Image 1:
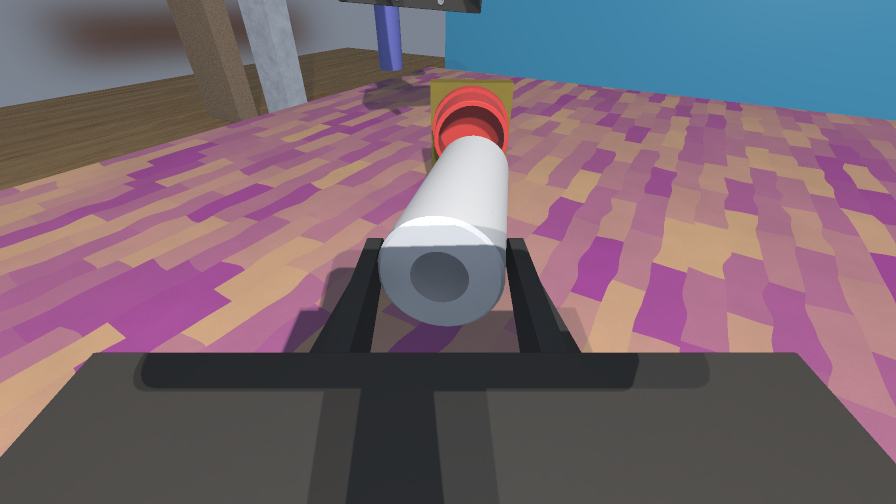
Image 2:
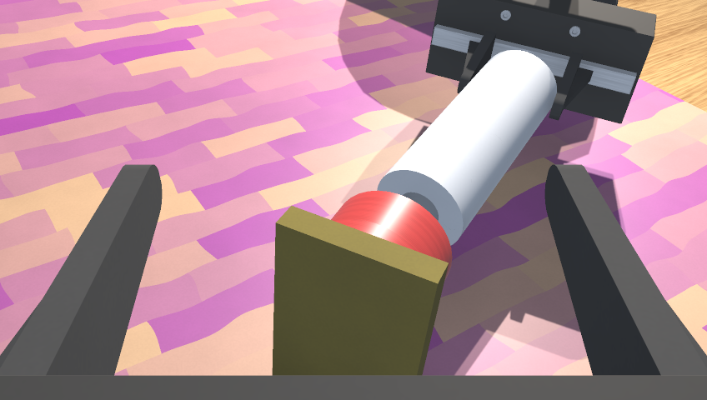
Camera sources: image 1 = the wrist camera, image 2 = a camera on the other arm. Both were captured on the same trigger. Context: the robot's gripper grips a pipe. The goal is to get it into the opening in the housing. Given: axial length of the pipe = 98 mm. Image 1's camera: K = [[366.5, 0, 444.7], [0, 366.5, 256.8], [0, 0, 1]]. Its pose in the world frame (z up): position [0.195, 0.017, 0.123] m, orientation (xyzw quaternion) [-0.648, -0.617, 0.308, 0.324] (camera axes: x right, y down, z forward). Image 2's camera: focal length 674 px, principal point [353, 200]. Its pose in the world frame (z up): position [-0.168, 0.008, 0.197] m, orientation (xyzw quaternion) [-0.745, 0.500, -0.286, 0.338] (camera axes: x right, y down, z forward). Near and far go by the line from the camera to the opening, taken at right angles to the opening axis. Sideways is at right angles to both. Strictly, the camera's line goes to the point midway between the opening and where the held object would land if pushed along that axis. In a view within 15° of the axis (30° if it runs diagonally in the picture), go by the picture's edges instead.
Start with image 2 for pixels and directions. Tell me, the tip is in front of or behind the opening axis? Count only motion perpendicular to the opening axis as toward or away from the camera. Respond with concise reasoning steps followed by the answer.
Image 2: tip at [418, 210], opening at [392, 243]
Image 1: tip at [472, 172], opening at [471, 140]
Let g be the gap along the axis, d the offset away from image 2's camera, and s the offset to the right in image 2
s ≈ 1.4 mm
In image 2 it looks 15.4 mm out along the axis: 0.69 g - 0.73 d = 15.4
In image 1 it looks 15.3 mm out along the axis: 0.33 g + 0.92 d + 0.2 s = 15.3
Solving: g = 28.7 mm, d = 6.0 mm
Final answer: behind
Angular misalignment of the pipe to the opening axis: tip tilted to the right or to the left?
left
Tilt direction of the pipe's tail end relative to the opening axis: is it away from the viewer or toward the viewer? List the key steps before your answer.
Tip at [418, 210]
50 mm back along its center line: [475, 139]
If it were straight, that would be at [459, 146]
The difference has a component of 15.6 px toward the viewer
At about 2.06 px/mm, that's 15.6 / 2.06 = 7.6 mm
Its tail end leans asin(7.6 / 50) = 9° that way, so its tip points away from the viewer
Final answer: toward
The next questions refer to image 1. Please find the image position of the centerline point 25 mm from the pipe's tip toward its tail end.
[467, 188]
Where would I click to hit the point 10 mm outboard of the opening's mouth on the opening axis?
[471, 146]
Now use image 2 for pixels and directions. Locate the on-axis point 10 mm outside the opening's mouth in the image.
[403, 226]
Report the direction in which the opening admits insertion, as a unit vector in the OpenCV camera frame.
[-0.42, 0.53, -0.74]
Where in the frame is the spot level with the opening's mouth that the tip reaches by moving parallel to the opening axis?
[388, 257]
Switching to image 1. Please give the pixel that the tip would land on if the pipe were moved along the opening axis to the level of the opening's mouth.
[471, 150]
